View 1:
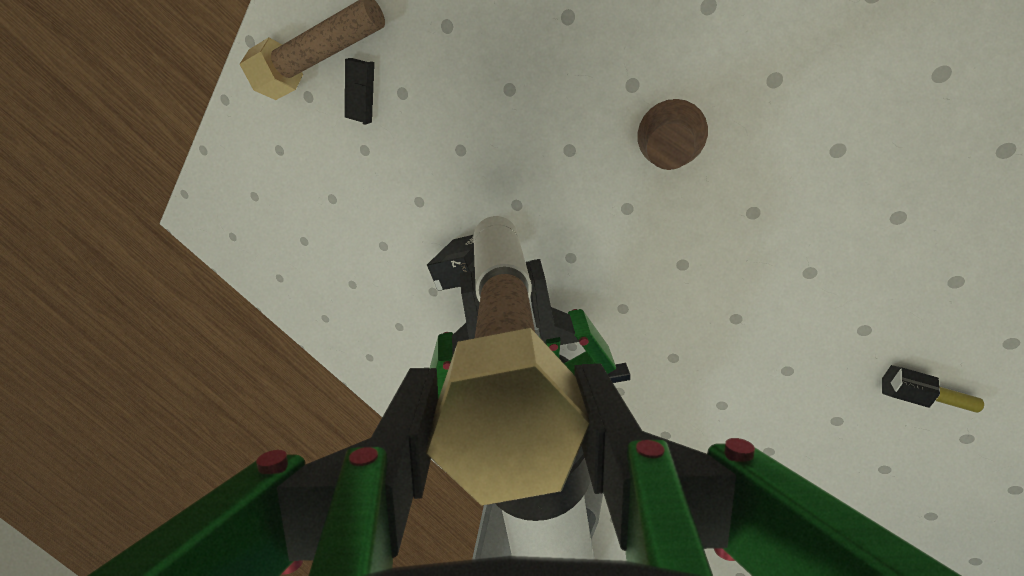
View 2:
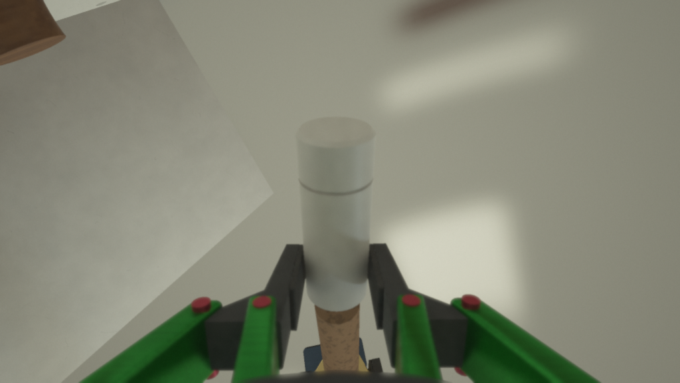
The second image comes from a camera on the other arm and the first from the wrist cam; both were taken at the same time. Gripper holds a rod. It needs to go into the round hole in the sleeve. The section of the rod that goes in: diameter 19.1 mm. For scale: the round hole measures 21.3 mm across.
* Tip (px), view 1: (504, 297)
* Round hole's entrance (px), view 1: (503, 289)
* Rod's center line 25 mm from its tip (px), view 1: (504, 317)
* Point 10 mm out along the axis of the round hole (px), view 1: (505, 300)
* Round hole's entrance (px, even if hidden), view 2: (336, 286)
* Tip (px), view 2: (337, 302)
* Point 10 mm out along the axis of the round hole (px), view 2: (336, 304)
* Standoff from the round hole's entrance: 12 mm
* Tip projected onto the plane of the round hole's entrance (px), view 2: (336, 281)
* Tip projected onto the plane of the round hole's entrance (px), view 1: (502, 284)

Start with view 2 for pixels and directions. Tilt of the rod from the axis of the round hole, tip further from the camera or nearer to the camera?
Nearer

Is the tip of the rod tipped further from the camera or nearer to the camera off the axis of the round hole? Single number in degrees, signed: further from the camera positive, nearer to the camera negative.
-10.9

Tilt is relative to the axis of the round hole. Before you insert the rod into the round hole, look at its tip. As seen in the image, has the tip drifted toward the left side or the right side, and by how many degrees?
The left side, 1.8 degrees

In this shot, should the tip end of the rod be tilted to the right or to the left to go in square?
It should be tilted to the right.

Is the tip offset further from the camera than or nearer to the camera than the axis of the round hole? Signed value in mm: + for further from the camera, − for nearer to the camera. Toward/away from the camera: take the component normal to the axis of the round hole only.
3

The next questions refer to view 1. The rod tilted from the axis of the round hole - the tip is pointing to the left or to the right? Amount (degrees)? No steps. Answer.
Right, 2.1°

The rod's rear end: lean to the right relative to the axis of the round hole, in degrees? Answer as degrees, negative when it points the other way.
-2.1
